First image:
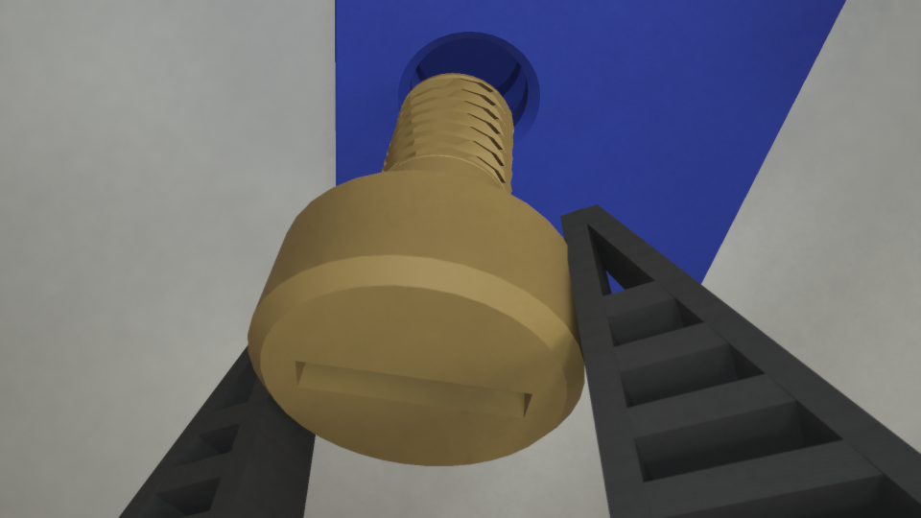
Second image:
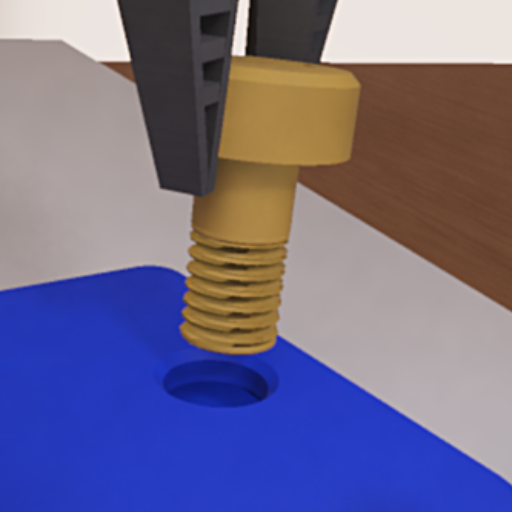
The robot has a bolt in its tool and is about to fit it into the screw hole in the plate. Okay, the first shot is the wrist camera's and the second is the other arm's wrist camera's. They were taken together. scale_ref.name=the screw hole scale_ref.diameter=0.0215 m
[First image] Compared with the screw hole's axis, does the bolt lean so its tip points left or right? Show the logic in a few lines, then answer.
Tip at [456, 122]
50 mm back along its center line: [417, 359]
If it were straight, that would be at [453, 347]
The difference has a component of 36.8 px left
At about 8.72 px/mm, that's 36.8 / 8.72 = 4.2 mm
Its back end leans asin(4.2 / 50) = 5° that way, so its tip points right
Answer: right
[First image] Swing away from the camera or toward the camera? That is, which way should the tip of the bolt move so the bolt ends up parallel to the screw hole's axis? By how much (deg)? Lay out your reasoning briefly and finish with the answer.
If it were straight, the bolt would be seen about 30° from end-on
It's seen about 33° from end-on
Its back end leans 33 - 30 = 3° away from the camera, so its tip points toward the camera
Answer: 3° away
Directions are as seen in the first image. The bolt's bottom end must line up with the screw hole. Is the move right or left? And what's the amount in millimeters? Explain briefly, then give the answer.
Tip at [456, 122], screw hole at [468, 101]
Gap along the axis ≈ 7.9 mm
Pushed straight in, it lands at [456, 100]
Its miss has a component of 12.6 px left
Scale that way ≈ 5.56 px/mm
Offset = 12.6 / 5.56 = 2.3 mm
Answer: 2.3 mm right
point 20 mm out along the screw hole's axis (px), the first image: [470, 162]
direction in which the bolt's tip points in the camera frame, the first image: [0.08, -0.70, 0.71]
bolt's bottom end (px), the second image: [227, 338]
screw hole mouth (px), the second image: [216, 375]
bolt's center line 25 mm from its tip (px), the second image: [241, 217]
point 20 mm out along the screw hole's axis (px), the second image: [223, 284]
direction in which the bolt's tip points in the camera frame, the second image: [-0.11, 0.95, 0.29]
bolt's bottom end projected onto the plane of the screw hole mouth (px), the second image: [225, 372]
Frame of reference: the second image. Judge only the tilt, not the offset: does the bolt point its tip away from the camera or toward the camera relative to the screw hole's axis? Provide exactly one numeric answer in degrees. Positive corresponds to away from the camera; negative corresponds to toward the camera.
-5
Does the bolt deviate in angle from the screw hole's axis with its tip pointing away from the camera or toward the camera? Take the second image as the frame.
toward
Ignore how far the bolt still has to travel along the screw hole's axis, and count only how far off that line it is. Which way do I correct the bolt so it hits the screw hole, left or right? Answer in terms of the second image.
left
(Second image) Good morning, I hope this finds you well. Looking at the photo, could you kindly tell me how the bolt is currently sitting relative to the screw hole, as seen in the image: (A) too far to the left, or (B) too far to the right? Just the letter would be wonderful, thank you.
B
